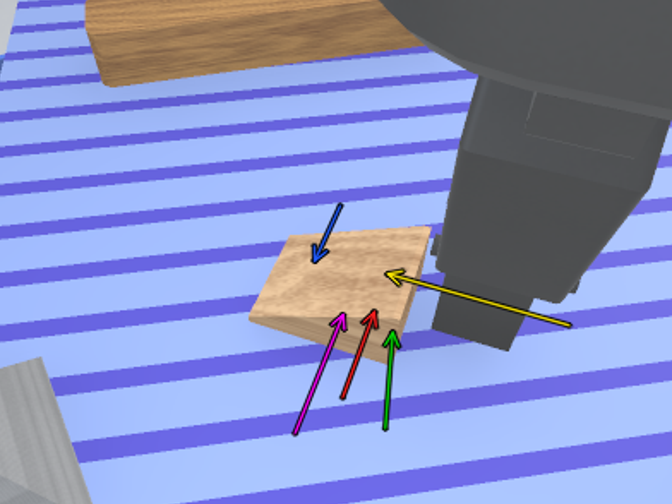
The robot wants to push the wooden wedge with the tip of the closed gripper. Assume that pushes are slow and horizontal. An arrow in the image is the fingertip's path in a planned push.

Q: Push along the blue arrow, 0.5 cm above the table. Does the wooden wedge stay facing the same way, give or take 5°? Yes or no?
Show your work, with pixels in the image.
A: The push goes from [340, 205] to [314, 260].
In the image, it goes mostly down.
The center of mass is at [356, 288]. Projected to the push's height, it's at [355, 294].
The push's line passes left of the center of mass.
Pushing down, left of the center of mass, turns it counterclockwise.
Answer: No
